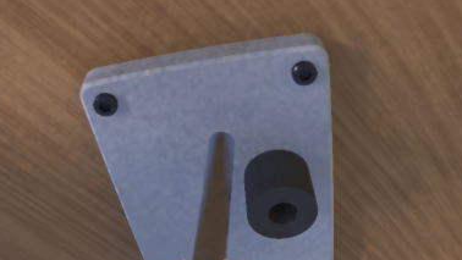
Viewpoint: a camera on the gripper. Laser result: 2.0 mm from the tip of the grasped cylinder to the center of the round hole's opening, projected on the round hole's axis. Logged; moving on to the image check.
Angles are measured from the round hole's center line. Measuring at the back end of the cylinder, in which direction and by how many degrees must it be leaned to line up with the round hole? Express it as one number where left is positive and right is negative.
-5°
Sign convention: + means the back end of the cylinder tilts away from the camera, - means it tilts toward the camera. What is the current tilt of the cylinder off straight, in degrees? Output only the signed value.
-2
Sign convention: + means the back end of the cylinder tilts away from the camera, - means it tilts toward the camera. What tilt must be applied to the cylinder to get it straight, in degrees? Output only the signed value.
+2
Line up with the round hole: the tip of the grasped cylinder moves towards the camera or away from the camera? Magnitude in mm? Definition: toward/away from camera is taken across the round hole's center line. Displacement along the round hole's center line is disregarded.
22.2 mm away
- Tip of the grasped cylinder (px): x=221, y=142
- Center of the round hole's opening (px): x=282, y=214
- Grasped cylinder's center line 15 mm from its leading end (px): x=216, y=193
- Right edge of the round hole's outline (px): x=297, y=212
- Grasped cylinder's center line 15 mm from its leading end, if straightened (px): x=224, y=195
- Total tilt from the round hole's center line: 5°
